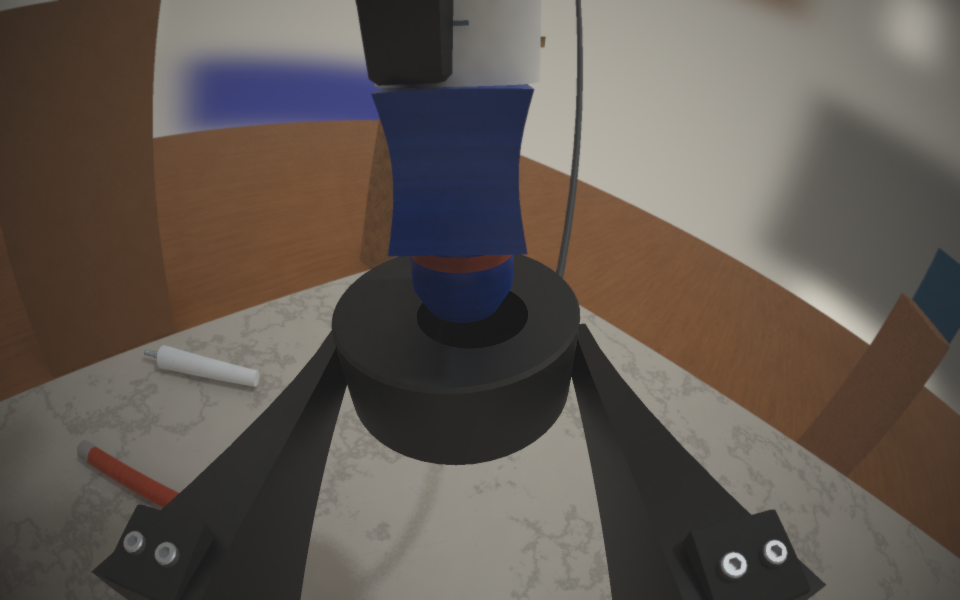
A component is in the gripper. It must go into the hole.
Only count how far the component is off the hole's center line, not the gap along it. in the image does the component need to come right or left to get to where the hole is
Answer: right
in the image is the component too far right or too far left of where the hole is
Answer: too far left
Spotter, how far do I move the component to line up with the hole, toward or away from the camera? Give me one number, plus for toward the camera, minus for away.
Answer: +3.0 mm
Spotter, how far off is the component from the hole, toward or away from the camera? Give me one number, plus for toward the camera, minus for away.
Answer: -3.0 mm
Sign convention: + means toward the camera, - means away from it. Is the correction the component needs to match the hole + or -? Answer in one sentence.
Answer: The correction is +.
